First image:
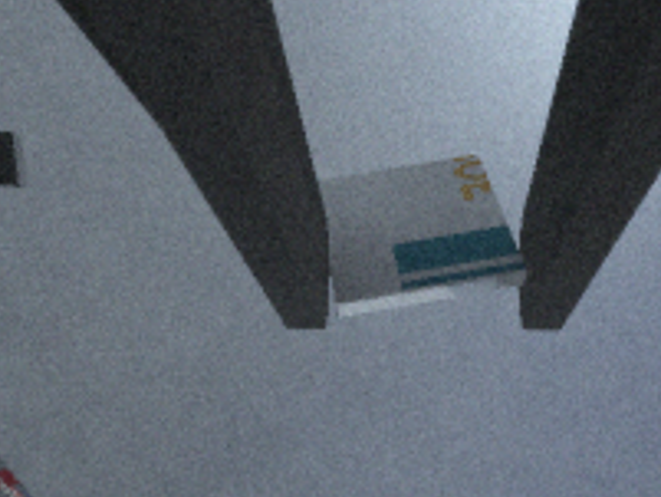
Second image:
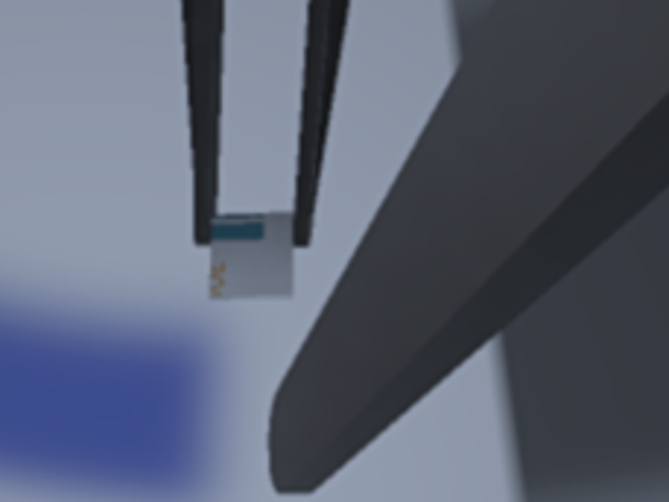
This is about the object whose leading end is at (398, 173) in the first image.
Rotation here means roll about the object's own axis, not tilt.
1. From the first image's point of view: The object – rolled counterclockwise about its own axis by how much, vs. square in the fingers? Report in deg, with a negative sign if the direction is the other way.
6

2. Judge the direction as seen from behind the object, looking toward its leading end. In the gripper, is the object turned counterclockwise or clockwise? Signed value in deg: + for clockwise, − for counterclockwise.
-6

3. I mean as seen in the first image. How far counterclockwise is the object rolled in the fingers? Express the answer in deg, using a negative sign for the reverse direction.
6

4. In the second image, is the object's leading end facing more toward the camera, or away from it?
Toward
